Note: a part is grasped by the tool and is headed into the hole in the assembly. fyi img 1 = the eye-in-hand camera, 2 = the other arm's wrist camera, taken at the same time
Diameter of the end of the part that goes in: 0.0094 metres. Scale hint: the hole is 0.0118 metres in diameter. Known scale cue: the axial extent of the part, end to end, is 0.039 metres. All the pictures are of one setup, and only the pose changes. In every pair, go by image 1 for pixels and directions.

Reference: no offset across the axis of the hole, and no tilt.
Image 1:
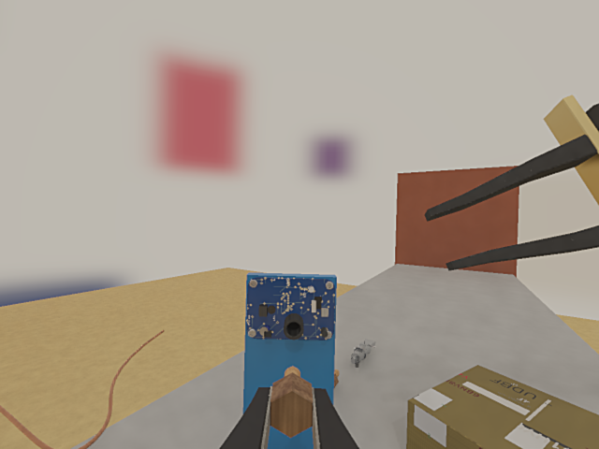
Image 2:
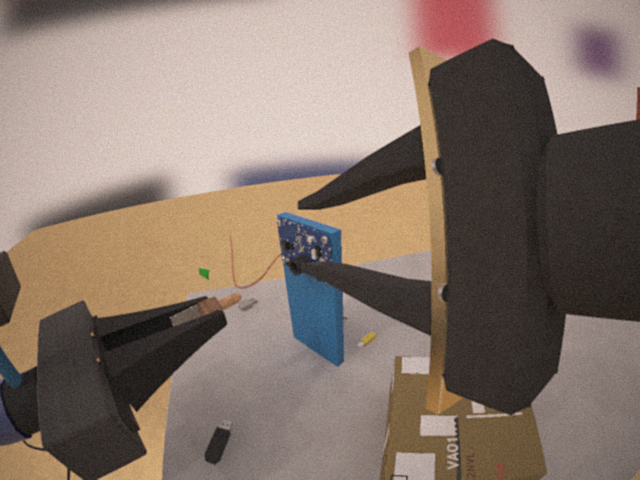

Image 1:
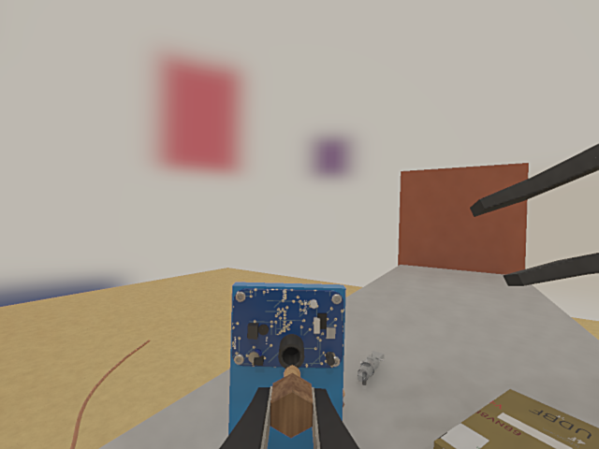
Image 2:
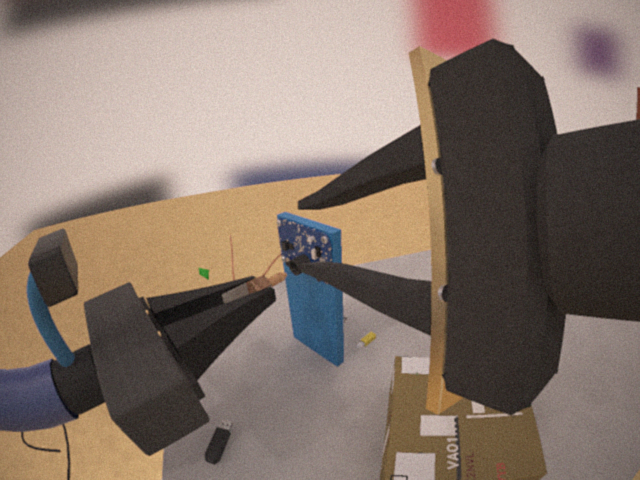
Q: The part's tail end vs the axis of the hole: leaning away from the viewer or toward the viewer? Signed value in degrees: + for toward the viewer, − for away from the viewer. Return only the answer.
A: -1

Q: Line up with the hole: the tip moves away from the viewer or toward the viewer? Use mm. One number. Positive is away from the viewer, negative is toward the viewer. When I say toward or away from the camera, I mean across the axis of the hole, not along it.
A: -1.4

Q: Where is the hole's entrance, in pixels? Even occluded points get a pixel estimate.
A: [291, 357]

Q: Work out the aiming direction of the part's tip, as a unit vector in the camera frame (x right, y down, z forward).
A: [-0.02, -0.03, 1.00]

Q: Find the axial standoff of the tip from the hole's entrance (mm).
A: 11.5 mm
